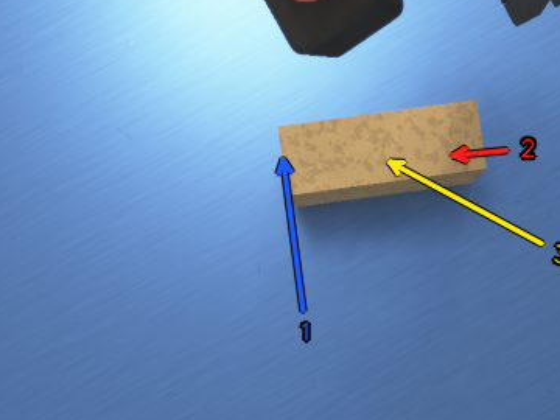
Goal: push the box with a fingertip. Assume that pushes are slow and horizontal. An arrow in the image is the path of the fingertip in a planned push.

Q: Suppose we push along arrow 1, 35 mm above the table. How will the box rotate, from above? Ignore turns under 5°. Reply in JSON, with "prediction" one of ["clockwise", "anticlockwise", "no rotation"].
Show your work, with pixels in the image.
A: The push goes from (303, 310) to (283, 159).
In the image, it goes mostly up.
The center of mass is at (379, 156). Projected to the push's height, it's at (381, 150).
The push's line passes left of the center of mass.
Pushing up, left of the center of mass, turns it clockwise.
Answer: {"prediction": "clockwise"}
